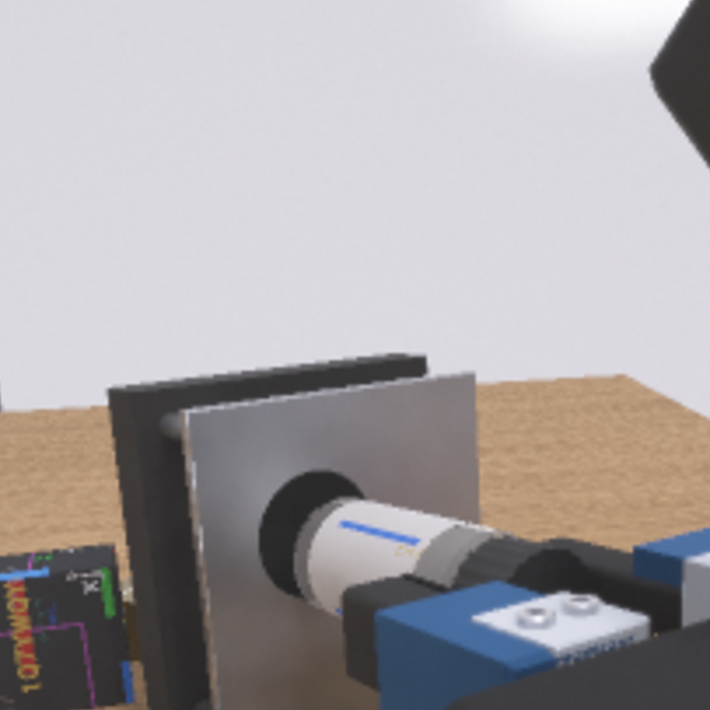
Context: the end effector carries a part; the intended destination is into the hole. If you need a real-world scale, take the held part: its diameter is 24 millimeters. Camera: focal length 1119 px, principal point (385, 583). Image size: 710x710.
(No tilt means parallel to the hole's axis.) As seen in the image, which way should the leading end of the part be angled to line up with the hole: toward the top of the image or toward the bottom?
top
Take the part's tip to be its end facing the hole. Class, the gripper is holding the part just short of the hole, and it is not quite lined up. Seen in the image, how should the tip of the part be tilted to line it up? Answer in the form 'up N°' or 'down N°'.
up 2°
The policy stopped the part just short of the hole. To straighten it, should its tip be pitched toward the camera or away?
Its tip should be pitched away from the camera.
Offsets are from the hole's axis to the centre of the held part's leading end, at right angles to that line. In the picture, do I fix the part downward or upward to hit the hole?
Fix it upward in the picture.
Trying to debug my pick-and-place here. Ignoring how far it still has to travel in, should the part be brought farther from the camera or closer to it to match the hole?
Closer
